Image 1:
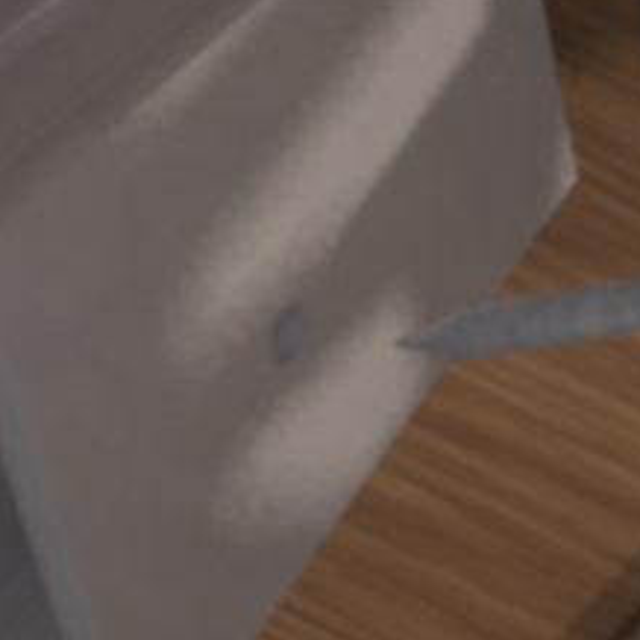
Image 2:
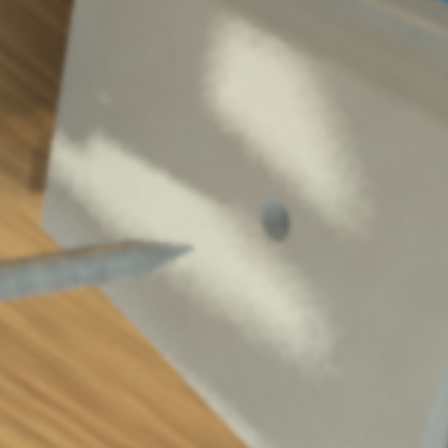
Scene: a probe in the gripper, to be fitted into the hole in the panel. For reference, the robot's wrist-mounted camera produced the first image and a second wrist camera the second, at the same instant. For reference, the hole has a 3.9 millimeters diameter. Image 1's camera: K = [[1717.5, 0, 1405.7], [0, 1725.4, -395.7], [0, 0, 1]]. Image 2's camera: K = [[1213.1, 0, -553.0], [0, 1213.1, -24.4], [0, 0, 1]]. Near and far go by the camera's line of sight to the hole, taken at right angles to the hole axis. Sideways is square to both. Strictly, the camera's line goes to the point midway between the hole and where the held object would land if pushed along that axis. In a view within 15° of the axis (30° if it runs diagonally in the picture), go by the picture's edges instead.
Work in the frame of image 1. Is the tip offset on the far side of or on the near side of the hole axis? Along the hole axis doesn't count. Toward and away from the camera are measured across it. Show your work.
Image 1: tip at [397, 343], hole at [289, 333]
Image 2: tip at [192, 247], hole at [275, 220]
Let g be the gap along the axis, d the offset away from image 1's camera, and s the offset downward in image 1
s ≈ 0.8 mm
In image 1 it looks 6.4 mm out along the axis: 0.86 g + 0.51 d = 6.4
In image 2 it looks 2.2 mm across the axis (down is positive): -0.95 d - 0.32 s = 2.2
Solving: g = 9.0 mm, d = -2.6 mm
Answer: near side

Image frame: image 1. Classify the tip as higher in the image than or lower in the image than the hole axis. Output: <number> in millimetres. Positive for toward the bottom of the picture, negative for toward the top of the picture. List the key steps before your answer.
Tip at [397, 343], hole at [289, 333]
Gap along the axis ≈ 9.0 mm
Pushed straight in, it lands at [262, 347]
Its miss has a component of 13.5 px toward the bottom of the picture
Scale that way ≈ 16.4 px/mm
Offset = 13.5 / 16.4 = 0.8 mm
Answer: 0.8

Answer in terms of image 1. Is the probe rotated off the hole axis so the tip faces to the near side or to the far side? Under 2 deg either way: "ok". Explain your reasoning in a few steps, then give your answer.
If it were straight, the probe would be seen about 62° from end-on
It's seen about 55° from end-on
Its tail end leans 62 - 55 = 7° to the near side, so its tip points to the far side
Answer: far side

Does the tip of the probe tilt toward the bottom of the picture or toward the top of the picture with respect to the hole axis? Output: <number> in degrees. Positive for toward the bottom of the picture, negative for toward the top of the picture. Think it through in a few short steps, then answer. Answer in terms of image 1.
Tip at [397, 343]
10 mm back along its center line: [540, 320]
If it were straight, that would be at [547, 340]
The difference has a component of 20.4 px toward the top of the picture
At about 16.42 px/mm, that's 20.4 / 16.42 = 1.2 mm
Its tail end leans asin(1.2 / 10) = 7° that way, so its tip points toward the bottom of the picture
Answer: 7

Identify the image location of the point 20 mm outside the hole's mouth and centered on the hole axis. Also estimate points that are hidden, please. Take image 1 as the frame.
[581, 326]

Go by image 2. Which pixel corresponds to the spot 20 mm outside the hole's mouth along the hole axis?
[58, 225]

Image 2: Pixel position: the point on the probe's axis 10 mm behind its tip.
[81, 266]

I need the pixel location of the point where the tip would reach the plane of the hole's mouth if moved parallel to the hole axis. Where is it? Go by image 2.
[291, 245]

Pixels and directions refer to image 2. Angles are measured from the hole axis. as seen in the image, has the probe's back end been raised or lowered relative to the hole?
it's been lowered.
